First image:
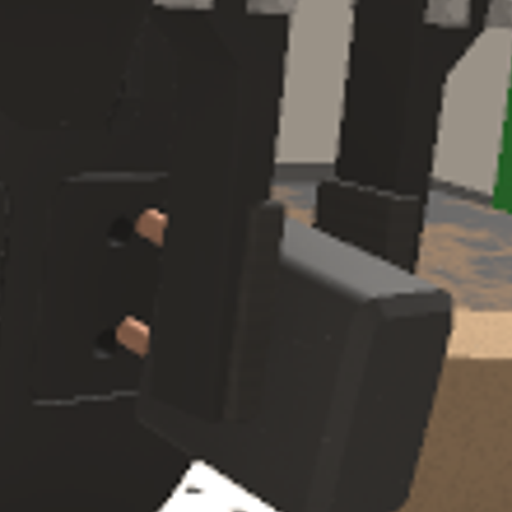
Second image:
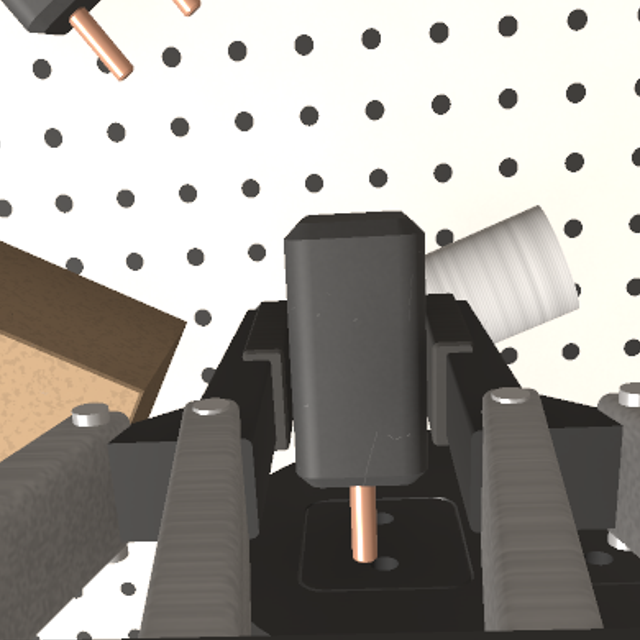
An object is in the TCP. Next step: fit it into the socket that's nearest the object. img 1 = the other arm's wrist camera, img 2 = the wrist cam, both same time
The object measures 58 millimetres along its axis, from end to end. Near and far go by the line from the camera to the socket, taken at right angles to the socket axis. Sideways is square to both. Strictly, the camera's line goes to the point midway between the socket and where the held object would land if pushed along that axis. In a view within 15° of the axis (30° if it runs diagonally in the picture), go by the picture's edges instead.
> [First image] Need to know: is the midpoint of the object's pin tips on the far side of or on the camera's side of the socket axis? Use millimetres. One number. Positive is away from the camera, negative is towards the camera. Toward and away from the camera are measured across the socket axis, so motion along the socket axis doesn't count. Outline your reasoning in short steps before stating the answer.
The first image: leading end at [135, 276], socket at [113, 288]
The second image: leading end at [364, 539], socket at [382, 540]
Let g be the gap along the axis, d the offset away from the first image's camera, and s the offset downward in the first image
s ≈ -3.2 mm
In the first image it looks 2.6 mm out along the axis: 0.67 g + 0.74 d + 0.01 s = 2.6
In the second image it looks -3.3 mm across the axis (right is positive): -0.94 d + 0.33 s = -3.3
Solving: g = 1.3 mm, d = 2.4 mm
=> 2.4

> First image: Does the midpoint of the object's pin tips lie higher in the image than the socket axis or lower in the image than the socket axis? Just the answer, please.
higher

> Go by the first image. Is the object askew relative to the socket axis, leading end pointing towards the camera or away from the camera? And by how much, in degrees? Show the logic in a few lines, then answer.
Leading end at [135, 276]
50 mm back along its center line: [349, 396]
If it were straight, that would be at [355, 364]
The difference has a component of 7.7 px away from the camera
At about 4.35 px/mm, that's 7.7 / 4.35 = 1.8 mm
Its rear end leans asin(1.8 / 50) = 2° that way, so its leading end points towards the camera
=> 2° towards

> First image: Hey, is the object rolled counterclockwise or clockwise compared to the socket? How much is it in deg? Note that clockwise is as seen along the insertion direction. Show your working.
Across its leading end, its midline runs from [122, 341] to [148, 209]
Matched to the socket, that would run from [122, 341] to [148, 209]
So it's rolled about 0°
=> 0°

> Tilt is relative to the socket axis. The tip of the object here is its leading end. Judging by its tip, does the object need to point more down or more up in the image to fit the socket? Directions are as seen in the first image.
down
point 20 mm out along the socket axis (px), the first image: [193, 321]
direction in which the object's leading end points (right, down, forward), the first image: [-0.56, -0.27, 0.78]
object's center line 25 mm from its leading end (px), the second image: [359, 408]
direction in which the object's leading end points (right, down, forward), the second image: [0.05, 0.96, 0.28]
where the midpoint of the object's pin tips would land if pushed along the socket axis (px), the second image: [364, 545]
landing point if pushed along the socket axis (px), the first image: [130, 274]

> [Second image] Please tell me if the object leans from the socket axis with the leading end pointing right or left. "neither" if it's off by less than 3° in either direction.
neither
